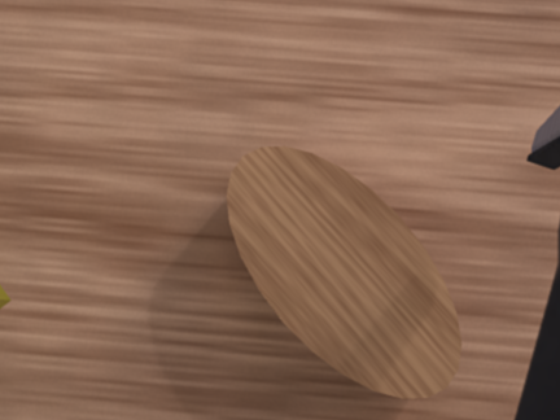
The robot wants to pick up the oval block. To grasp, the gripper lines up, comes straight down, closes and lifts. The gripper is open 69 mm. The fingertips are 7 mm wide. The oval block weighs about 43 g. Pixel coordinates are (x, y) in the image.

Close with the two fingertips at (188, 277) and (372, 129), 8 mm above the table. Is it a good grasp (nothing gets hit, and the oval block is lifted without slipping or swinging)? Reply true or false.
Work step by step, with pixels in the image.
Way in: clear.
The fingers overlap it by 20 mm from their tips.
Width at the pads: 32 mm
Once gripped, the pads press on it about 20° from head-on.
Weight: about 43 g
Center of mass: (337, 271), 25 mm horizontally from the middle of where it's gripped
The pads can hold that.
Answer: true
